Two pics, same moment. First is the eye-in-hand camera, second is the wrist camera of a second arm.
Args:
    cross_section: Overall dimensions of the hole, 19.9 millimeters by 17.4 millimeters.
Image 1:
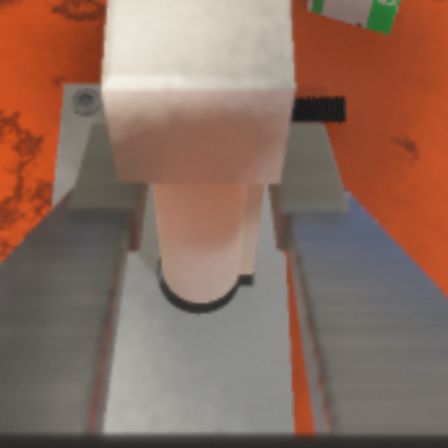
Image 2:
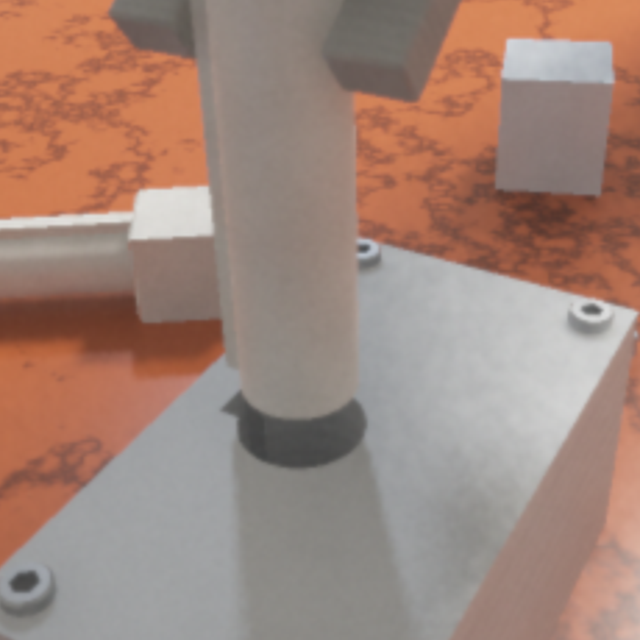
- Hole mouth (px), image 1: (199, 271)
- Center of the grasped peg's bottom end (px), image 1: (201, 264)
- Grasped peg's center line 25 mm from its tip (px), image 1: (200, 214)
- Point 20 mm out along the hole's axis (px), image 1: (199, 234)
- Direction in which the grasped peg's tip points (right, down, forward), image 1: [0.00, 0.56, 0.83]
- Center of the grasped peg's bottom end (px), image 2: (300, 380)
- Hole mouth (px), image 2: (301, 423)
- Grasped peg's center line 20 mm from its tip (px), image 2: (293, 249)
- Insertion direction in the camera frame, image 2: [0.04, 0.84, 0.55]
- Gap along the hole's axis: 7 mm
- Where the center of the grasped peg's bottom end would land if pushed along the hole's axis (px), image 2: (302, 419)
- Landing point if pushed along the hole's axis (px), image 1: (201, 275)
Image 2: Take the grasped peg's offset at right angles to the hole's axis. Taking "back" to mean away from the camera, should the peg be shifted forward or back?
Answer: forward
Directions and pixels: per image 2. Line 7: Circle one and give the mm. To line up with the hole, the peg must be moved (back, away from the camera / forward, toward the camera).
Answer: Forward, toward the camera, 1 mm
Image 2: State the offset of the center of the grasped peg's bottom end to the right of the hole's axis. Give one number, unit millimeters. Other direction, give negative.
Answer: 0
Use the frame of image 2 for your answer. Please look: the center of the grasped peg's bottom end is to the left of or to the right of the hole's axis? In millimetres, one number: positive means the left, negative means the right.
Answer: 0
